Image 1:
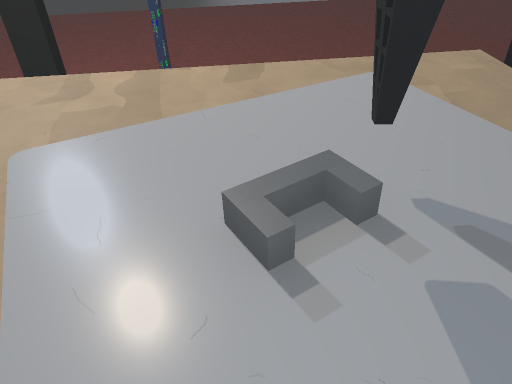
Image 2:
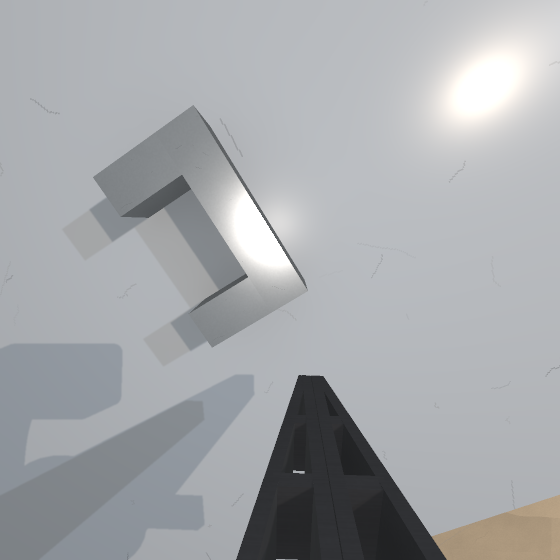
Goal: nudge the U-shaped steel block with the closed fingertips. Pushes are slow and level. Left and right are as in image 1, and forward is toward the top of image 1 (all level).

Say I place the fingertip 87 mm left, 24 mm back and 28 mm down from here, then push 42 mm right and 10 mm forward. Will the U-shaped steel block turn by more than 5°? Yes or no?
Yes
